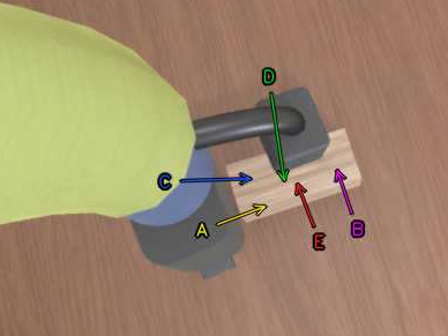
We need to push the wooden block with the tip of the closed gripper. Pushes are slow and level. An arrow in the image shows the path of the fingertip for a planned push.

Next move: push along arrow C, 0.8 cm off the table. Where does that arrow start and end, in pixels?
From [181, 180] to [250, 178]

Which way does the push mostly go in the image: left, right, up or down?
right

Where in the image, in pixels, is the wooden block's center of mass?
[294, 176]

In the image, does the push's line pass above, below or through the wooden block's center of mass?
Through it

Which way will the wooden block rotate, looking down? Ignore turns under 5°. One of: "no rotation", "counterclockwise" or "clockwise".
no rotation
